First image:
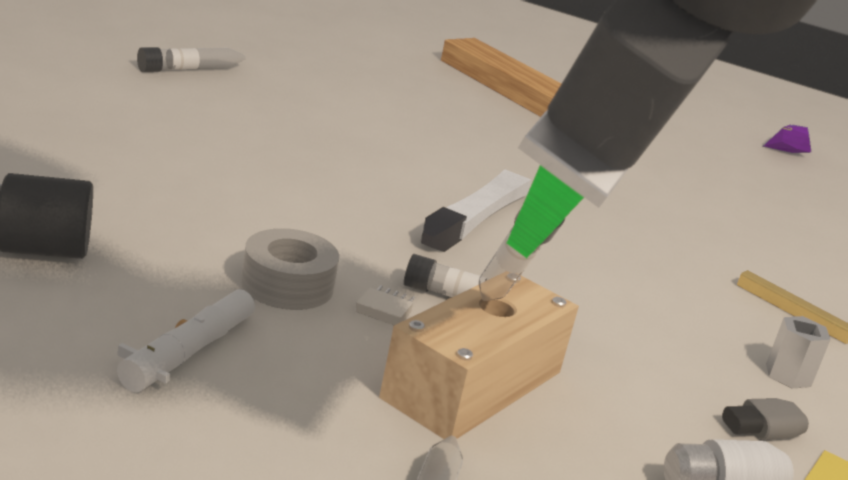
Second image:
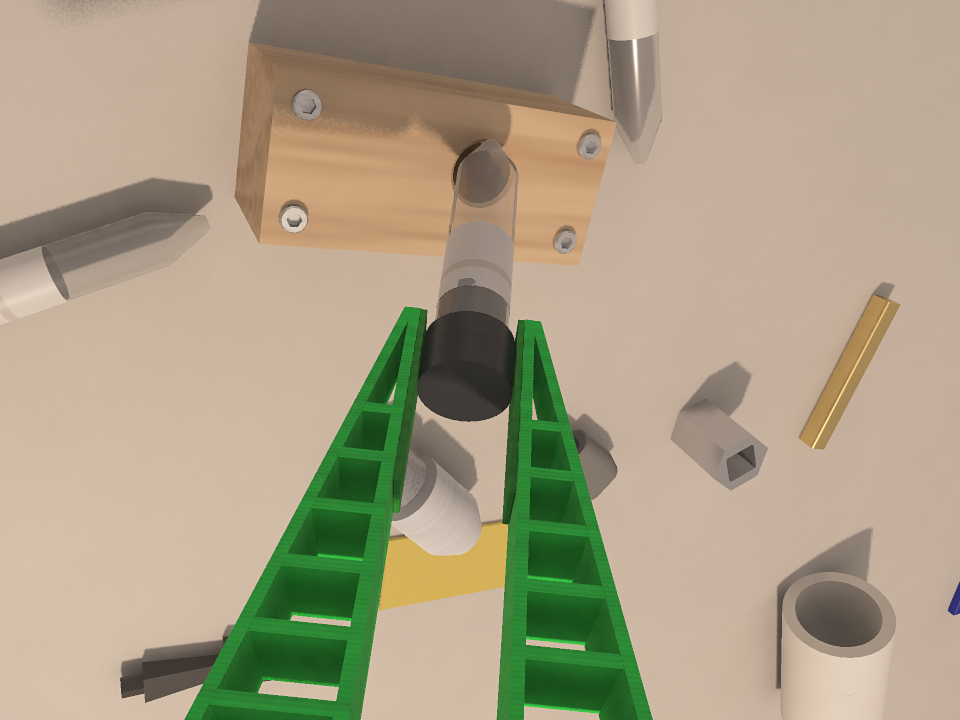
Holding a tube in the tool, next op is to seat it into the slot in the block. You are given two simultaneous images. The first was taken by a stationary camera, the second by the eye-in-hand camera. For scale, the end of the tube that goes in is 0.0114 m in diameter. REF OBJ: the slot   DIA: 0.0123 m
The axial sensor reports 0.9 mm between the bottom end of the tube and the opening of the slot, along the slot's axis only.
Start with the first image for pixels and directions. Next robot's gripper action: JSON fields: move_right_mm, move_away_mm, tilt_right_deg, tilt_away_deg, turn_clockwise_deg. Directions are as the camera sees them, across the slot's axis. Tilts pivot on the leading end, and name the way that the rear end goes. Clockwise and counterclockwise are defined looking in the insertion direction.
{"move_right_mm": 5.2, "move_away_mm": -2.8, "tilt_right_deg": -11, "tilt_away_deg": 31, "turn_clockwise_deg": 0}
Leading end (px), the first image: (485, 297)
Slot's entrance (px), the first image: (497, 306)
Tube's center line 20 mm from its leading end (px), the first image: (502, 272)
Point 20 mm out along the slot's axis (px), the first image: (510, 257)
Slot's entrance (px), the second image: (483, 174)
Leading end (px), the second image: (491, 145)
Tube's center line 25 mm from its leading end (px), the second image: (482, 227)
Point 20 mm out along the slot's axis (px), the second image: (528, 204)
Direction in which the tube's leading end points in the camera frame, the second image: [0.07, -0.74, 0.67]
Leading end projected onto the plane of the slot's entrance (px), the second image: (489, 143)
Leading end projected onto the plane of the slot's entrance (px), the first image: (484, 299)
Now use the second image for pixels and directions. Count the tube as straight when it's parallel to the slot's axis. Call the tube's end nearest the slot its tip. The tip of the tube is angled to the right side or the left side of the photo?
It is angled to the right side.
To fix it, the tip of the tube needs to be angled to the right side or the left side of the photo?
It needs to be angled to the left side.
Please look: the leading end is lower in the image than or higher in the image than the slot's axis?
Higher
